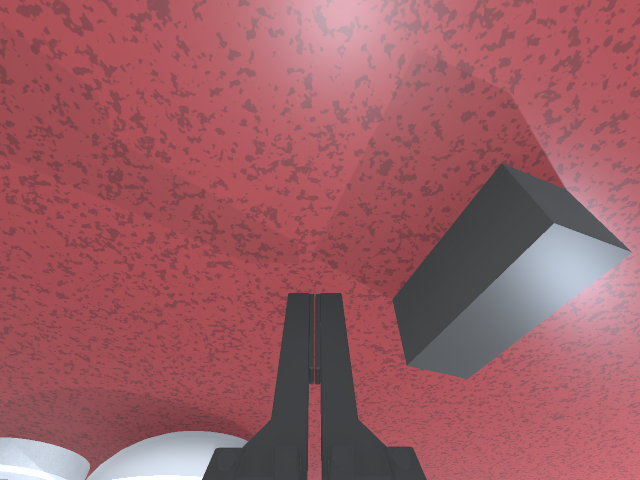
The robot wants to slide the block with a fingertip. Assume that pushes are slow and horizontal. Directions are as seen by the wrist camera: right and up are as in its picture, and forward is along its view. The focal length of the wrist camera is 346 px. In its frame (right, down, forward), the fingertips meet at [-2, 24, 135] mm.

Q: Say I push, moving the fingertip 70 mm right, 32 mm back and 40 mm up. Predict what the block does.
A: It slides, and turns clockwise by about 20° (seen from above).
